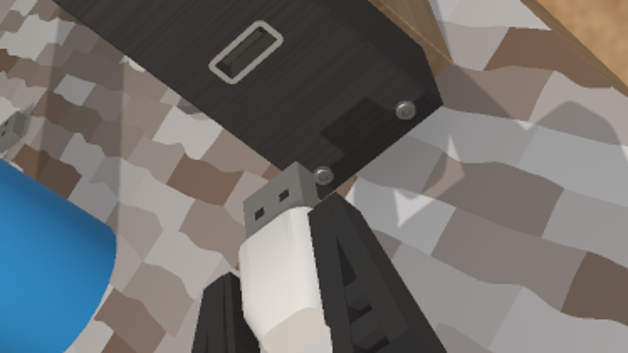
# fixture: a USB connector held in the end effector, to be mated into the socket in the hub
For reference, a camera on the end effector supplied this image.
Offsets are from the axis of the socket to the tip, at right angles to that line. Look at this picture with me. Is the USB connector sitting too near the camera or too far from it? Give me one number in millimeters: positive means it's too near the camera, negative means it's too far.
-3.9 mm
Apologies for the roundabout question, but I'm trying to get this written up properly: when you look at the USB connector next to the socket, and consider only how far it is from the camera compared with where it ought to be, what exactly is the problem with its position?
It's too far from the camera
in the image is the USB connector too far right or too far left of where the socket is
too far right
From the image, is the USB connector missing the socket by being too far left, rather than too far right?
No
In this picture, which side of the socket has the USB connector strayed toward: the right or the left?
It has strayed toward the right.
